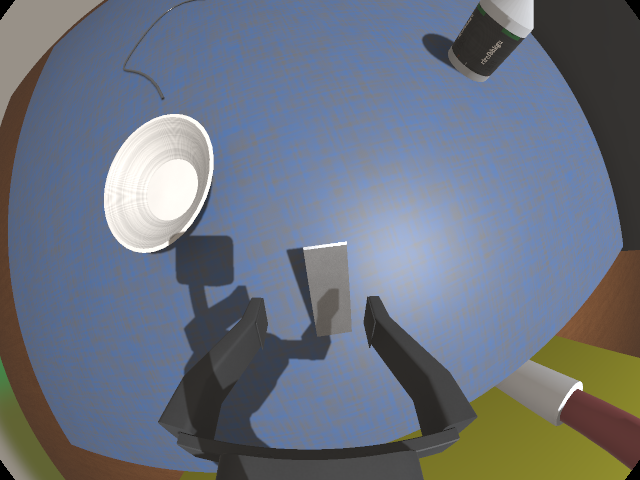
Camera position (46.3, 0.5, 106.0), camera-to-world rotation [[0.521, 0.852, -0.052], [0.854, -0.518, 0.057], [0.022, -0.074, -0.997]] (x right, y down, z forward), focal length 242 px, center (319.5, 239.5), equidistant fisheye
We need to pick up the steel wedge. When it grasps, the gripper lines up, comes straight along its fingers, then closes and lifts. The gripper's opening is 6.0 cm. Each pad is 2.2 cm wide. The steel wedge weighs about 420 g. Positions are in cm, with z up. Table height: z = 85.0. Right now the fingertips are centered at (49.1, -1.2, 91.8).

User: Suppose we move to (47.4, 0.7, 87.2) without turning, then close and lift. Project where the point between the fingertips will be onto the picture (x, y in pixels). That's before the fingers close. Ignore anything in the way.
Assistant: (323, 267)

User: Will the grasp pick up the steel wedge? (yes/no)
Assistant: yes
